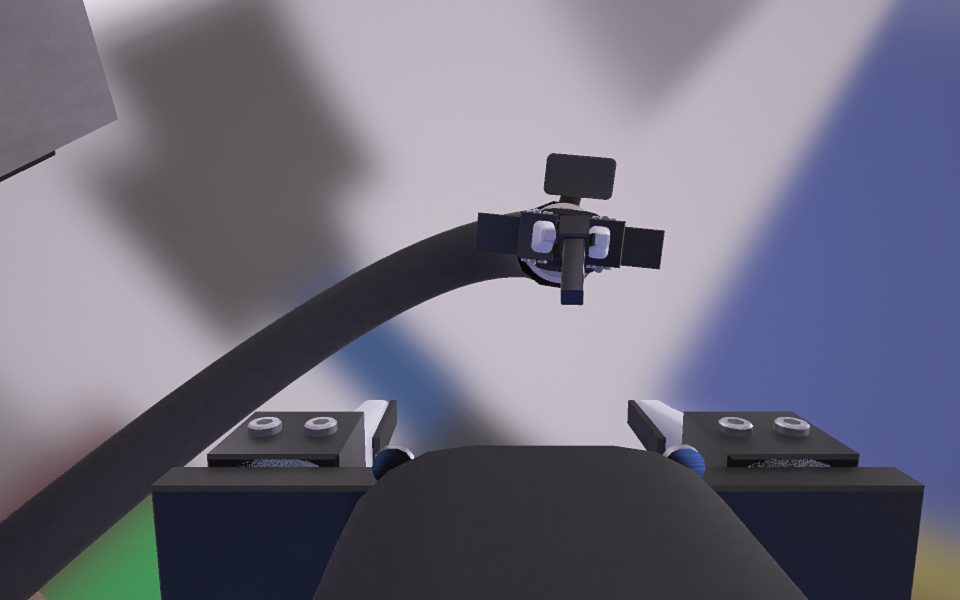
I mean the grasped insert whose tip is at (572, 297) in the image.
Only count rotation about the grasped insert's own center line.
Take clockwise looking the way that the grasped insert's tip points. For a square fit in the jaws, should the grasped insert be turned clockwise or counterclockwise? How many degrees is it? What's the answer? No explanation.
counterclockwise, 8.0°
